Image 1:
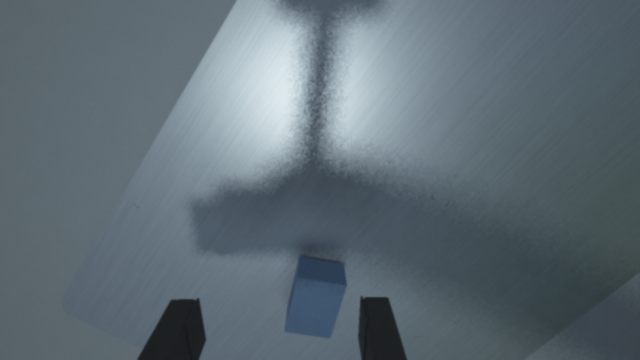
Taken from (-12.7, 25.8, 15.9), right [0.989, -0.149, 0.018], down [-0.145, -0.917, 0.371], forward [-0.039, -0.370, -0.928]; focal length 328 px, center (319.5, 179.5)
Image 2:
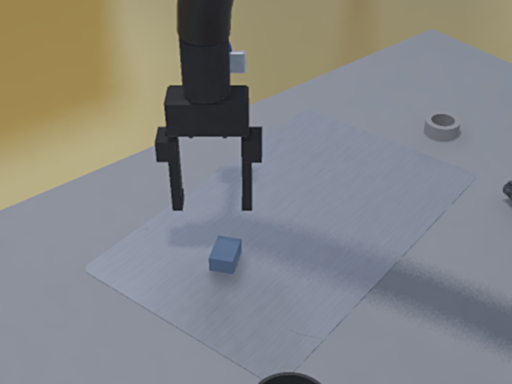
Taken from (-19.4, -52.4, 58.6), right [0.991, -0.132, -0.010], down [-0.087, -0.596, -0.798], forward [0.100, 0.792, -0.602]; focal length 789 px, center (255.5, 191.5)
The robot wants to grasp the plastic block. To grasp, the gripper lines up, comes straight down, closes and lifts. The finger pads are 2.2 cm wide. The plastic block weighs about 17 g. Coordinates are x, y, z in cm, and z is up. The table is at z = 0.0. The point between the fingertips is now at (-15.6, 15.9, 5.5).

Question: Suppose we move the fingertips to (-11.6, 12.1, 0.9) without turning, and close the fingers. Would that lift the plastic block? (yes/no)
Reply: no

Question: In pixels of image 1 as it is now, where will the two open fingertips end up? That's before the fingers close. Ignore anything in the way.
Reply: (313, 298) and (424, 297)

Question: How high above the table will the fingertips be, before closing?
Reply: 0.9 cm

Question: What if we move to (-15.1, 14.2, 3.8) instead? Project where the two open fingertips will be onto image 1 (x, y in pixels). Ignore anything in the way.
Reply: (233, 318) and (368, 317)

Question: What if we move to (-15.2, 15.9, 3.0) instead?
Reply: (227, 279) and (360, 277)

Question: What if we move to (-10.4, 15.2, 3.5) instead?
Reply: (327, 283) and (464, 281)

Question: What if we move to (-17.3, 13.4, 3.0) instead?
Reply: (198, 323) and (324, 321)
